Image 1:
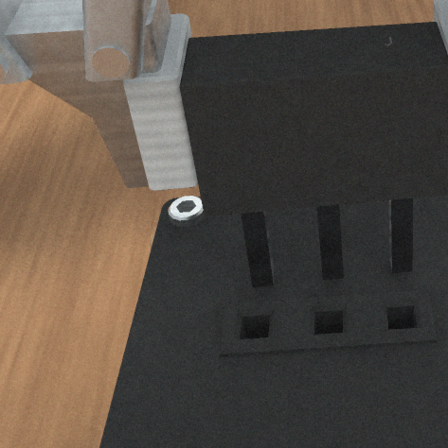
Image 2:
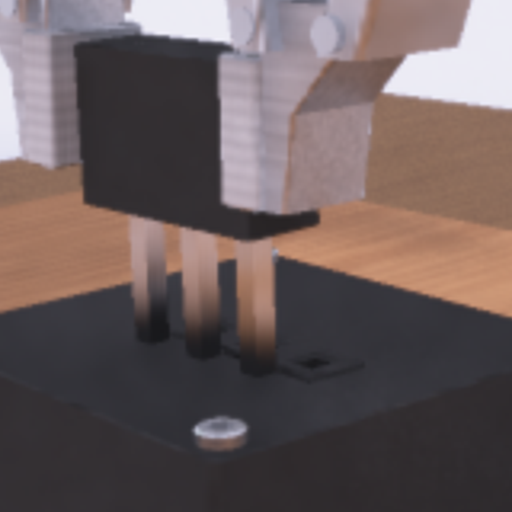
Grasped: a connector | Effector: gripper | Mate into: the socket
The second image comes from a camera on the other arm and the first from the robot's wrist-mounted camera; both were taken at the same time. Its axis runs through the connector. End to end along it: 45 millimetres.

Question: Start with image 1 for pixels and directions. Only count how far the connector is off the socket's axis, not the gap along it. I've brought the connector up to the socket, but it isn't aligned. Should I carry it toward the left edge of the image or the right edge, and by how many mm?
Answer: The left edge, 1.4 mm
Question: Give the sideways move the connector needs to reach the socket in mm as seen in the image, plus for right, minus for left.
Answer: -1.4 mm
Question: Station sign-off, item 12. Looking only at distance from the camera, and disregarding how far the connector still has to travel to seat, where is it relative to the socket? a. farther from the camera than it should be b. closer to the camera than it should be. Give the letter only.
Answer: a
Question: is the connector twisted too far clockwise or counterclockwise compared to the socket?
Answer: counterclockwise
